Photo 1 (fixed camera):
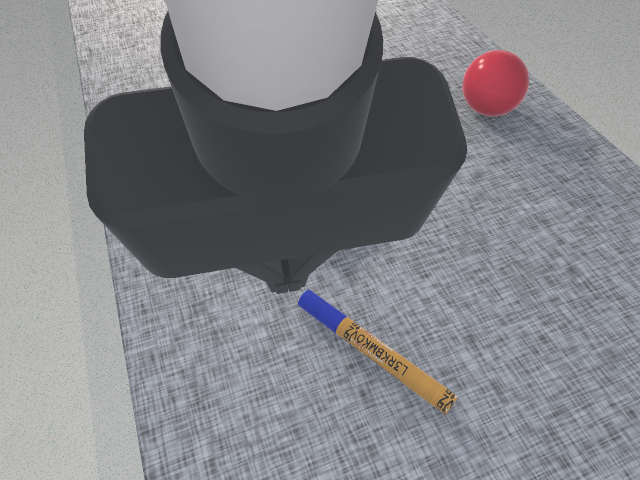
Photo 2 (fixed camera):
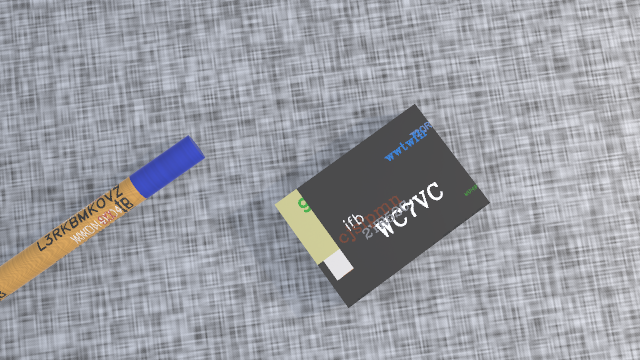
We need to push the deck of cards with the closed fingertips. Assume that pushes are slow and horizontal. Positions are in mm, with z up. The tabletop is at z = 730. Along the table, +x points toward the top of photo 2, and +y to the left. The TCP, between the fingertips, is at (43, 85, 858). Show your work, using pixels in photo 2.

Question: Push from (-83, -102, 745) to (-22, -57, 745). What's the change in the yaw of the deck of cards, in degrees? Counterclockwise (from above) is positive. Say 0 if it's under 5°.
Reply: Center of mass: (380, 204)
Path: (425, 341) to (342, 227)
Looking along the push, its line passes 25 mm left of the center of mass.
Pushing on the left turns it clockwise.
Answer: -39
